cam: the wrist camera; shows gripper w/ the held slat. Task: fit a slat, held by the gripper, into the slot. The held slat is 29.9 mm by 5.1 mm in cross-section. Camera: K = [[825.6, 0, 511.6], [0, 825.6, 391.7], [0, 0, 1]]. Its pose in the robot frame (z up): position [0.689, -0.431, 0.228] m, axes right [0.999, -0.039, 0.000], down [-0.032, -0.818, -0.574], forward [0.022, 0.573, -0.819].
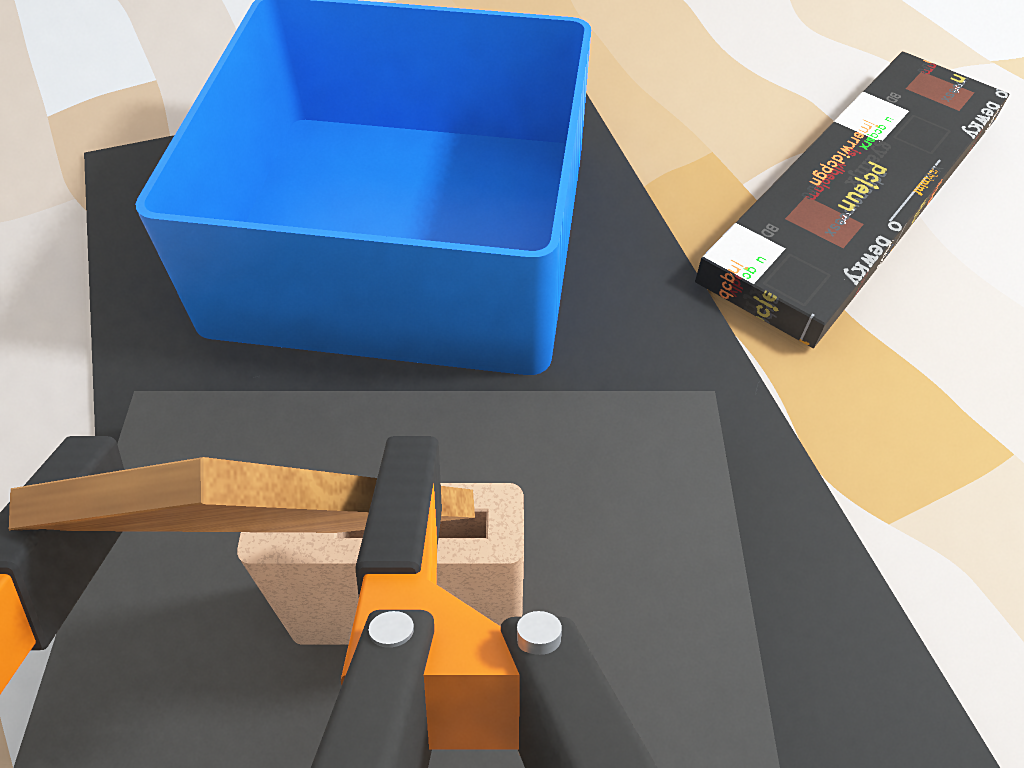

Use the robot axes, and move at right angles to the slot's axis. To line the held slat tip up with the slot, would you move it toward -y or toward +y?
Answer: +y
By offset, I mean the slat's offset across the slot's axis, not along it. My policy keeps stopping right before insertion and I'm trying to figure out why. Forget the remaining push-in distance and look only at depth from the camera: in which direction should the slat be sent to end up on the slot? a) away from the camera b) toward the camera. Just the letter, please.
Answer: a
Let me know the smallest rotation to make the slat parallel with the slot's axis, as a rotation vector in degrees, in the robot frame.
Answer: [-23, 24, 0]
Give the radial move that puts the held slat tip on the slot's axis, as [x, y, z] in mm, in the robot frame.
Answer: [-0.1, 5.6, 0.0]
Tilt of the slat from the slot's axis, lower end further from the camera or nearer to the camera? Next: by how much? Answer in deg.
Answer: Further, 18 deg
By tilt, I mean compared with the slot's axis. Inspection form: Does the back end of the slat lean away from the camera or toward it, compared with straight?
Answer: The back end leans 18° toward the camera.
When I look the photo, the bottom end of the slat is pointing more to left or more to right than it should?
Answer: right
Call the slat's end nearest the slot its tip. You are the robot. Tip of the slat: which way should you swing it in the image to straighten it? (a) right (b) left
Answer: b
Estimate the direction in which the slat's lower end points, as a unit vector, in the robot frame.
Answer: [0.40, 0.38, -0.83]
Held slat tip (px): (403, 511)
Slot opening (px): (411, 523)
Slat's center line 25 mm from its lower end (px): (324, 507)
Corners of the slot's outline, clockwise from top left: (339, 510), (486, 510), (485, 537), (336, 537)
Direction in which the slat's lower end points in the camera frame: [0.39, 0.16, 0.91]
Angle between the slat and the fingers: 44 deg
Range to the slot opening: 17.6 cm
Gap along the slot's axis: 16.4 mm
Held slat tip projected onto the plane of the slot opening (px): (411, 548)
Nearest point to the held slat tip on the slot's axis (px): (403, 485)
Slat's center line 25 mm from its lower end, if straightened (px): (386, 442)
